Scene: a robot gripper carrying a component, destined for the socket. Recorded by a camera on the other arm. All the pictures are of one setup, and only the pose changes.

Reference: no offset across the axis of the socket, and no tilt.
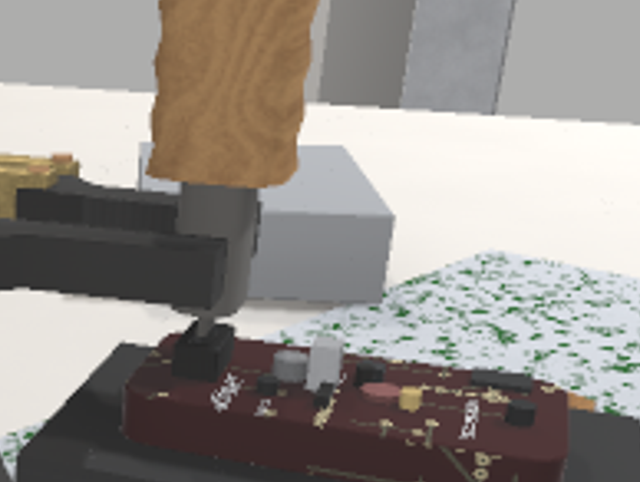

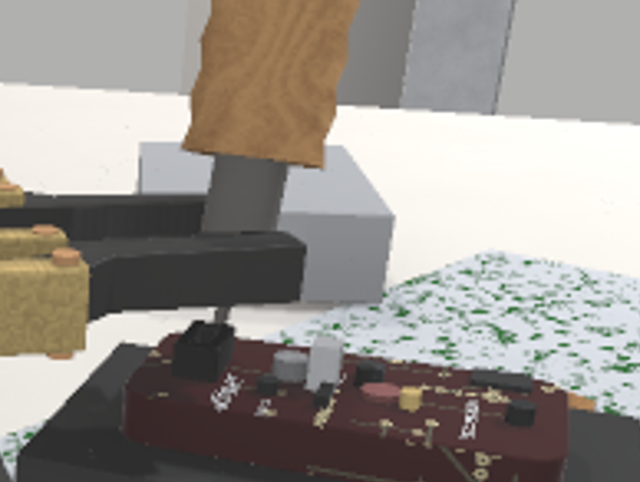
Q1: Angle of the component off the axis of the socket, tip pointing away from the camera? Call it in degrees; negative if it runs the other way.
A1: -13
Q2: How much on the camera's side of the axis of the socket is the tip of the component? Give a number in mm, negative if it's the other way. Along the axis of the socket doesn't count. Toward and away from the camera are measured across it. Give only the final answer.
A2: 0
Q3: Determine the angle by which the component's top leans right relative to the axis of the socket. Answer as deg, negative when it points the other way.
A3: 5
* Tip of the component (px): (220, 322)
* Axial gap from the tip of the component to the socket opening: 3 mm

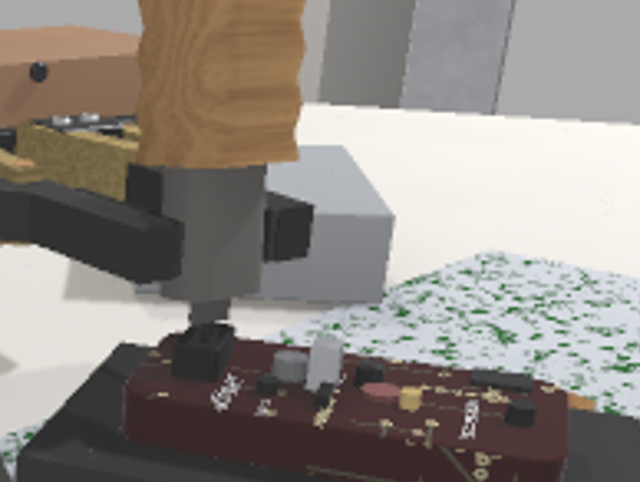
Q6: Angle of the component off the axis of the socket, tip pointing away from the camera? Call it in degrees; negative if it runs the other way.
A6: -7
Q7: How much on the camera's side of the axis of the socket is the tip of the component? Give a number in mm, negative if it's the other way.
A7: -3
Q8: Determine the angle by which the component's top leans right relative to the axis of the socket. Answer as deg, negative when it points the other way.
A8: -3
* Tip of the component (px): (209, 321)
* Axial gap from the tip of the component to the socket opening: 1 mm

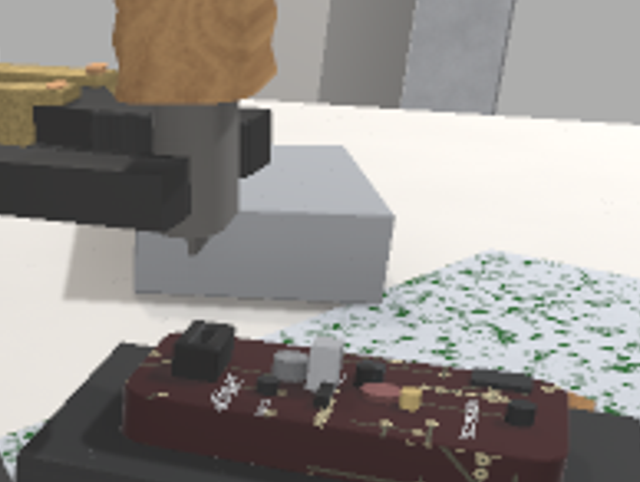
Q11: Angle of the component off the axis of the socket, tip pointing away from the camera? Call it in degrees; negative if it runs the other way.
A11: 6
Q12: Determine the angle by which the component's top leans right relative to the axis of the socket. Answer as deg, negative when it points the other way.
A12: -6
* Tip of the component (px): (198, 247)
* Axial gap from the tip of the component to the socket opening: 17 mm

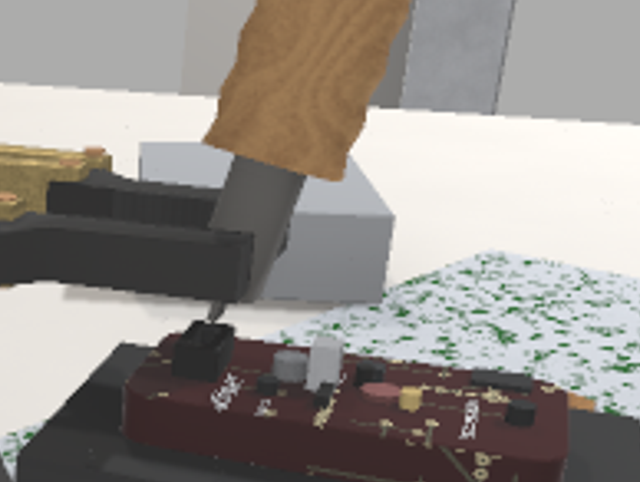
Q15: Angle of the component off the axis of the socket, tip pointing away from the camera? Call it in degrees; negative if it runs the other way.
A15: -8
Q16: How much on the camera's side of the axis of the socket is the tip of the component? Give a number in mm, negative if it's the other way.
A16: -1
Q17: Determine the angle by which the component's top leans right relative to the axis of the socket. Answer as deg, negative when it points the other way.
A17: 14
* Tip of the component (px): (214, 318)
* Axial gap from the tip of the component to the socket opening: 3 mm

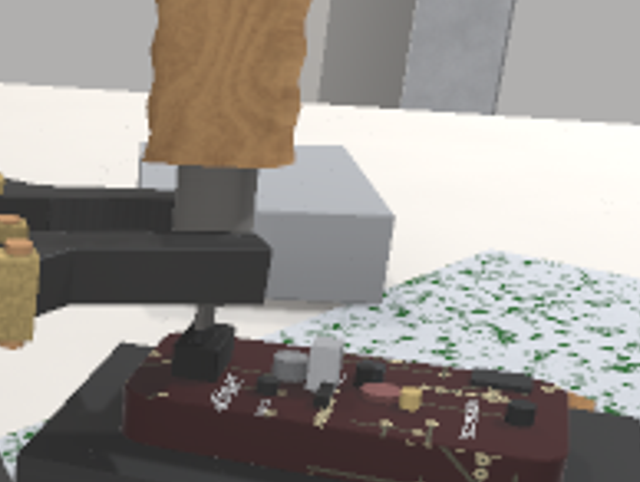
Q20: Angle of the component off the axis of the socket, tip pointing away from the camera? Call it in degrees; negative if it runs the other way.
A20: -8
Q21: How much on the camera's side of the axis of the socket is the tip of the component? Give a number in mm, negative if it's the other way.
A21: 2
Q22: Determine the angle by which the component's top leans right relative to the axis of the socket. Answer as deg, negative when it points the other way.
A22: -1
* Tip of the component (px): (204, 326)
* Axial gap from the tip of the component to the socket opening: 2 mm

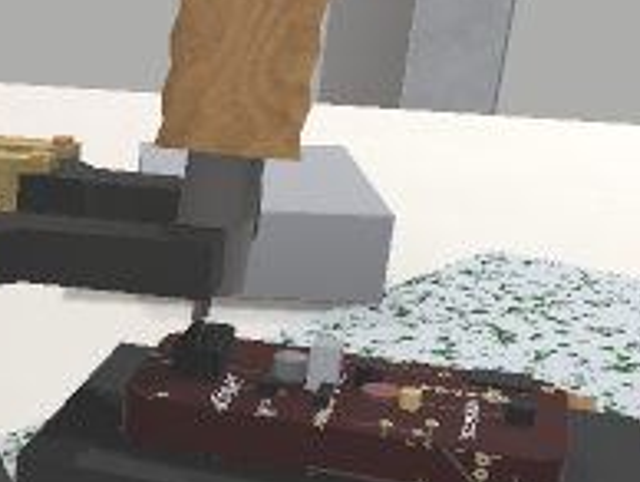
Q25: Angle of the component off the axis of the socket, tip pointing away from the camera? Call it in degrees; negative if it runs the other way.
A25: -11
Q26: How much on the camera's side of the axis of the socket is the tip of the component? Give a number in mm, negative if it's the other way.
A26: 1
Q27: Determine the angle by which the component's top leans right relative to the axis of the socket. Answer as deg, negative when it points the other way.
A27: 4
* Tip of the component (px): (200, 318)
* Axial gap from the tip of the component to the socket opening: 3 mm
